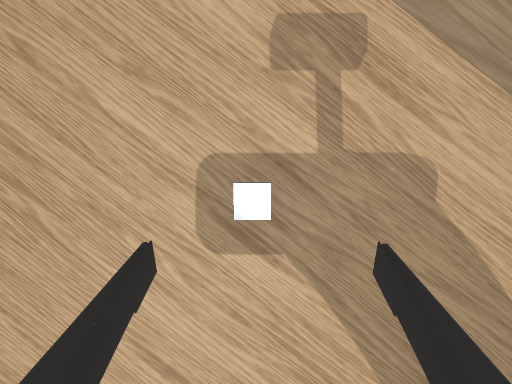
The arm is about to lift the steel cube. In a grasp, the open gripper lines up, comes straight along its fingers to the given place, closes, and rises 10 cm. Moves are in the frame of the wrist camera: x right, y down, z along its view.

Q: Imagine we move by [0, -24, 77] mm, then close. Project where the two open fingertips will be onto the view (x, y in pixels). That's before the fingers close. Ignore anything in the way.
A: [189, 199] and [332, 199]

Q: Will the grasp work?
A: Yes
